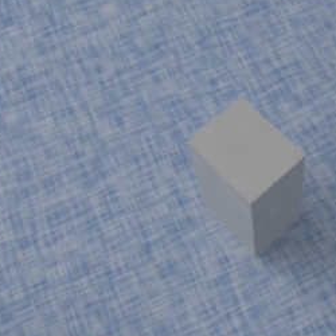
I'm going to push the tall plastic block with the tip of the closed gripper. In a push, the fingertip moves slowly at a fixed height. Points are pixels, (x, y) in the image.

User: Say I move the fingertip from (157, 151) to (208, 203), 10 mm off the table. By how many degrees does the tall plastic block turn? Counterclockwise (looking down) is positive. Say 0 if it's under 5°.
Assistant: 35
